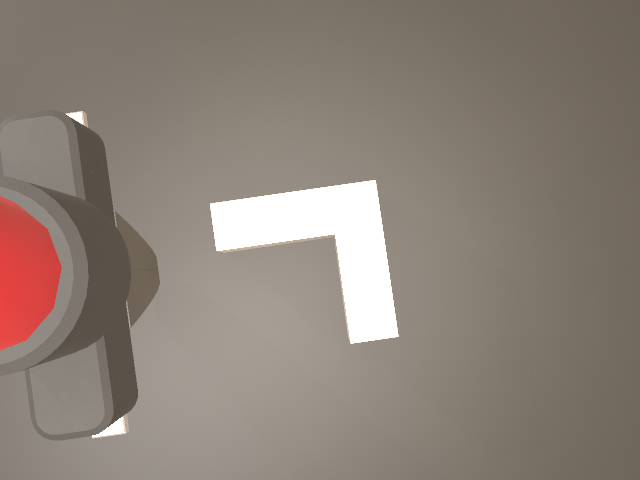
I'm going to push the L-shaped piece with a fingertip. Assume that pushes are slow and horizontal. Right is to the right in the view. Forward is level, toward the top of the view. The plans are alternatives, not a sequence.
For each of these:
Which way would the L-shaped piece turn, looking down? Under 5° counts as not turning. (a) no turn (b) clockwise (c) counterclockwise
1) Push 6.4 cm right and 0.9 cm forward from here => a
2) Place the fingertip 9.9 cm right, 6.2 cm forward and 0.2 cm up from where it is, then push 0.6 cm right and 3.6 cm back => b
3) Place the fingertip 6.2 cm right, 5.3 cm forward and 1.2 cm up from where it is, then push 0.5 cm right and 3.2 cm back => c
